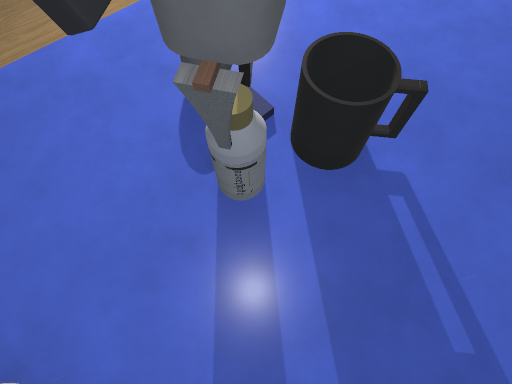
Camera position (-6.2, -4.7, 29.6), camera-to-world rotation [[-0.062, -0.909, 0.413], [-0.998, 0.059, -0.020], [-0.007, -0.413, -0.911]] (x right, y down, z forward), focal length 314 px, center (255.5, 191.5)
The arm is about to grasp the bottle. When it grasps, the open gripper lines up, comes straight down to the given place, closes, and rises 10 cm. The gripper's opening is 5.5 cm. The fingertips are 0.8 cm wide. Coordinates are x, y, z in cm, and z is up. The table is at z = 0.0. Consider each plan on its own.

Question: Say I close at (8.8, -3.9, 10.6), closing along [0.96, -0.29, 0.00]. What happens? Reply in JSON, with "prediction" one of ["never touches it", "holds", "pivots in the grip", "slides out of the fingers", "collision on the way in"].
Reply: {"prediction": "holds"}

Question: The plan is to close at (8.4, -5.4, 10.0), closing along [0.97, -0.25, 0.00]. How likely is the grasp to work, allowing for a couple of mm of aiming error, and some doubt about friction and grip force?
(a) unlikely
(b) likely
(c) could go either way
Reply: a

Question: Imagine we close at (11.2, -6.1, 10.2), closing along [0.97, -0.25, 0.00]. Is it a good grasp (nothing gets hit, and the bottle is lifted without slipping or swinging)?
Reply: No.

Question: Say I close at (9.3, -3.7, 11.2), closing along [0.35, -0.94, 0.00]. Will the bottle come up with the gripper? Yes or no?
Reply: Yes

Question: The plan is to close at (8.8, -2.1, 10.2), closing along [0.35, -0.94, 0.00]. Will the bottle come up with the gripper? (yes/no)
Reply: no

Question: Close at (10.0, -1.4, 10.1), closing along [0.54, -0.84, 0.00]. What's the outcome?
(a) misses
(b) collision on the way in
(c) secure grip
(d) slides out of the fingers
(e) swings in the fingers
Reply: a

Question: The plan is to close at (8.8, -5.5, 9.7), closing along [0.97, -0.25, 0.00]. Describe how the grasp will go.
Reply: It slips out as the fingers close.

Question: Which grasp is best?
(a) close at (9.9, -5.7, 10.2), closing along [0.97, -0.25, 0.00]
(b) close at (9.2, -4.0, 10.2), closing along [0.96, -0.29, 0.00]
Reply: (b)
